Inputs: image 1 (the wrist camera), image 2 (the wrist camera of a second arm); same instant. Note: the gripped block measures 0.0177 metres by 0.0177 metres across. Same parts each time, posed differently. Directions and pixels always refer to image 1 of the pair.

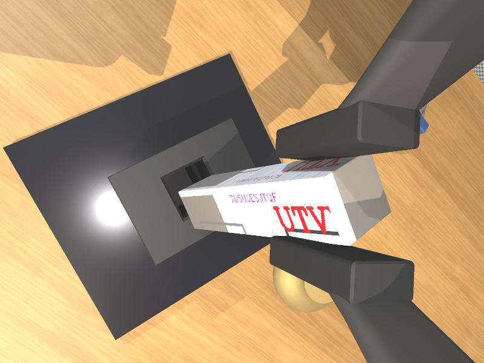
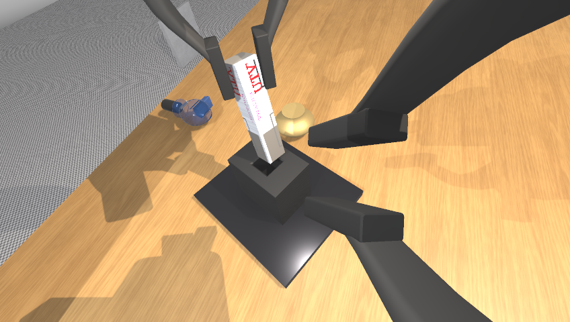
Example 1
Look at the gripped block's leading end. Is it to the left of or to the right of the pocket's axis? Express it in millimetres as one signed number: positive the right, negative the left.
3
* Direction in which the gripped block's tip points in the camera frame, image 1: [-0.53, 0.06, 0.84]
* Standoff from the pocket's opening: 4 mm

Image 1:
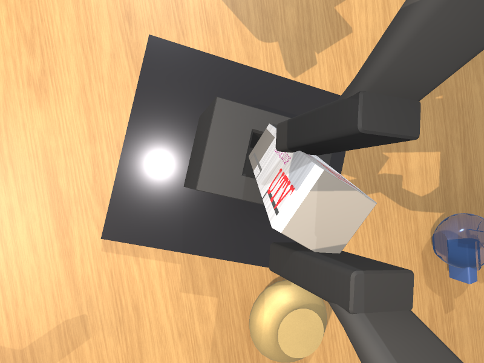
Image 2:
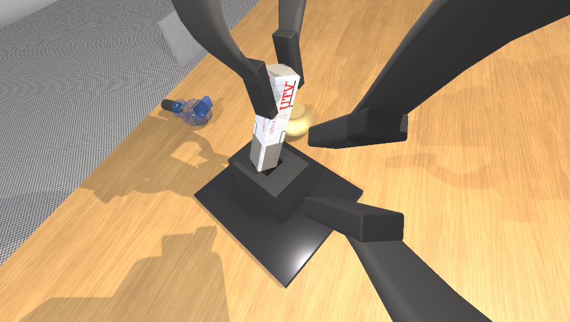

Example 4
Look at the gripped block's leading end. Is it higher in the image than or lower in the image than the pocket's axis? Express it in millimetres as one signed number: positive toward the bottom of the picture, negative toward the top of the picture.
-3
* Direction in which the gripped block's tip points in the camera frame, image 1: [-0.05, -0.26, 0.96]
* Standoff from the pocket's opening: 3 mm

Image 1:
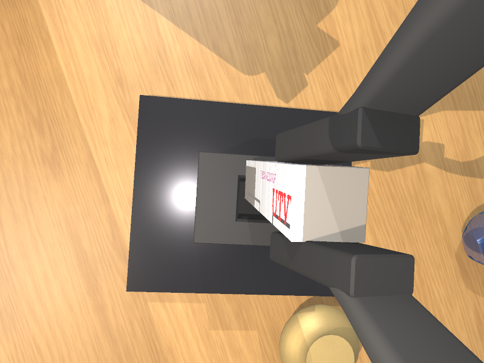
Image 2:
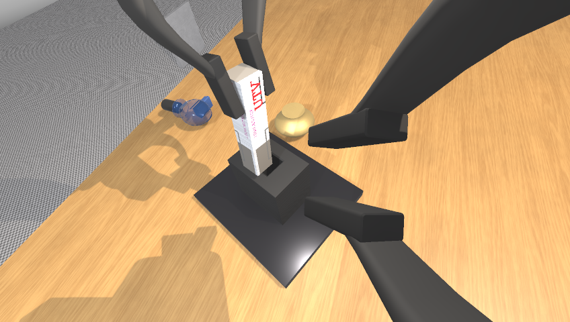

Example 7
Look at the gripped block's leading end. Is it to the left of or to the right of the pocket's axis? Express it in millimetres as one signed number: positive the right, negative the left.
1
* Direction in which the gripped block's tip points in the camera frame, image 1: [-0.12, -0.07, 0.99]
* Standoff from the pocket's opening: 6 mm

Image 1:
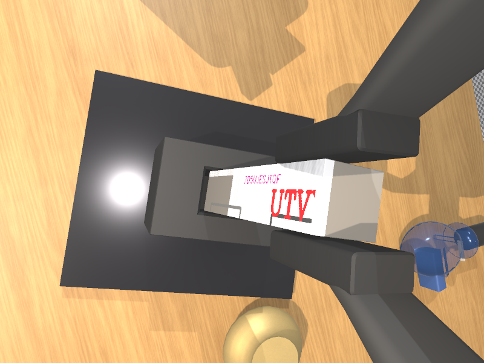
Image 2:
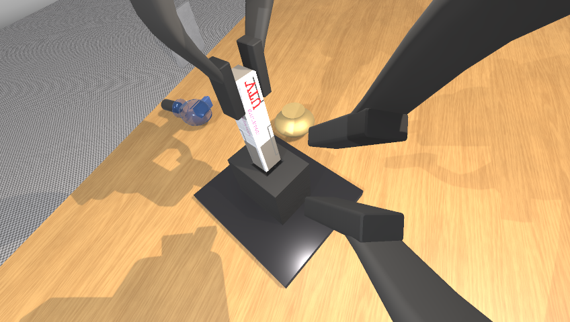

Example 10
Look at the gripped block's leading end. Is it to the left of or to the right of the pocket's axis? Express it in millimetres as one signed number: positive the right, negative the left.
0
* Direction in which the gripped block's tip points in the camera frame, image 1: [-0.39, 0.01, 0.92]
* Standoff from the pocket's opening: 1 mm

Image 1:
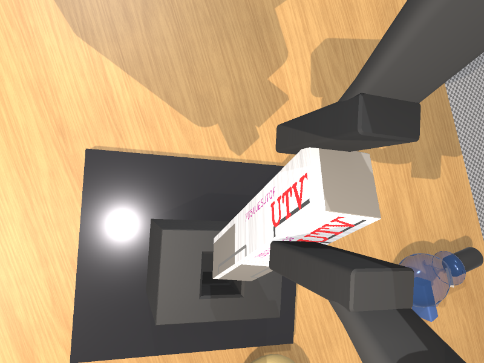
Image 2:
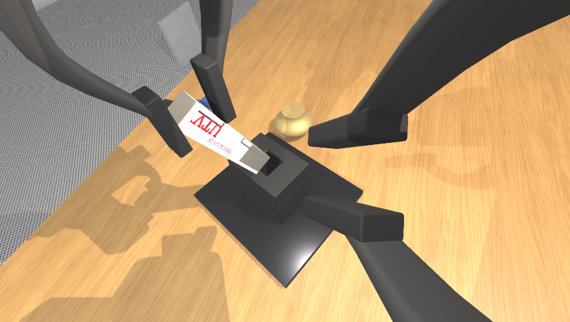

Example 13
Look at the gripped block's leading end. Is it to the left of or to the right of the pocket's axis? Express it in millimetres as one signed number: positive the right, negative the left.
0
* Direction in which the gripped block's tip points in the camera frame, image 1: [-0.33, 0.41, 0.85]
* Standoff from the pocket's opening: 14 mm

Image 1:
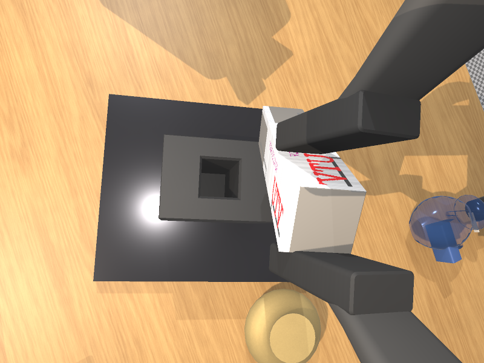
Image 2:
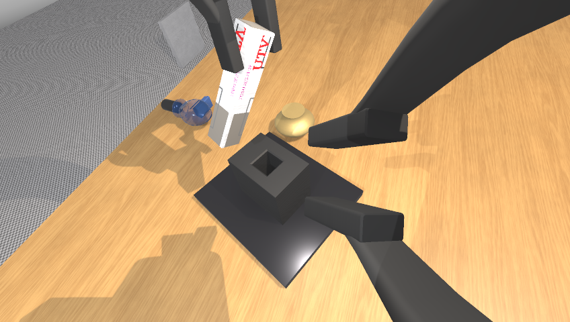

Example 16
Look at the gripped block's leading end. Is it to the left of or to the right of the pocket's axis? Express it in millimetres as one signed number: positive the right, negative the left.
23
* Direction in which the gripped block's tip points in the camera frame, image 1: [-0.02, -0.40, 0.92]
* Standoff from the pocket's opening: 34 mm
